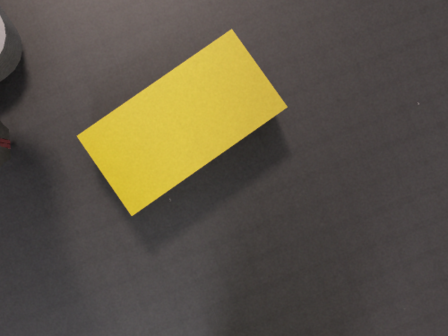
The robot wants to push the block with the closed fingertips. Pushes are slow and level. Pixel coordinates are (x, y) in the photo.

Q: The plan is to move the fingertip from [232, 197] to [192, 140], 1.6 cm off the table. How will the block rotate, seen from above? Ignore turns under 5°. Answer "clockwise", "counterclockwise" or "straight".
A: straight
